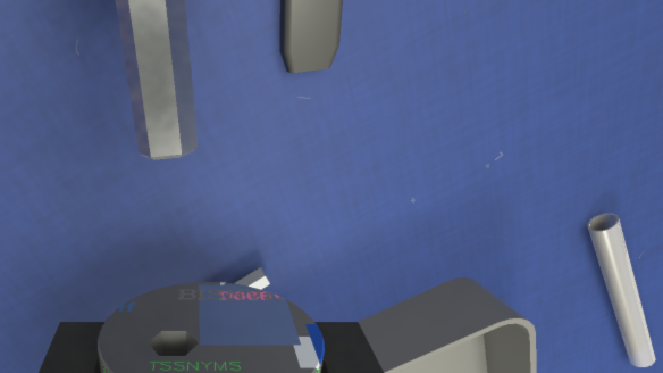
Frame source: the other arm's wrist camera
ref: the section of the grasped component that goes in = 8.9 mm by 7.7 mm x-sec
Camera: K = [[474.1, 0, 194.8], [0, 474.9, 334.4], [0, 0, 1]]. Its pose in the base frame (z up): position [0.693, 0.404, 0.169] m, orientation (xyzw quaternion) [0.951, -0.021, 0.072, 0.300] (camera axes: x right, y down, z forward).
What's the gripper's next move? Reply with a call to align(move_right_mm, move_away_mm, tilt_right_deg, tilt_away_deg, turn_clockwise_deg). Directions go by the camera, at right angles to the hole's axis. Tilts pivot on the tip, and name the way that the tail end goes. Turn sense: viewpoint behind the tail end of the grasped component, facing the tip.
align(-0.2, 0.1, 6, -1, -1)
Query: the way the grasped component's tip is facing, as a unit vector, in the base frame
[0.10, -0.99, 0.05]
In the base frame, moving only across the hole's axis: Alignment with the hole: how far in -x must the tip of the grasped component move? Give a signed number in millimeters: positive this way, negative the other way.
0.2
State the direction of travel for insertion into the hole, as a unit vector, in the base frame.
[0.00, -1.00, 0.03]
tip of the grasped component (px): [168, 153]
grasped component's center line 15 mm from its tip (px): [154, 34]
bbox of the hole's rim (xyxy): [149, 330, 197, 355]
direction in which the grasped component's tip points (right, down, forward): [0.10, 0.84, 0.54]
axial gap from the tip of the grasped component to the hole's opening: 34.1 mm
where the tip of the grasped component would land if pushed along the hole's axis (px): [174, 343]
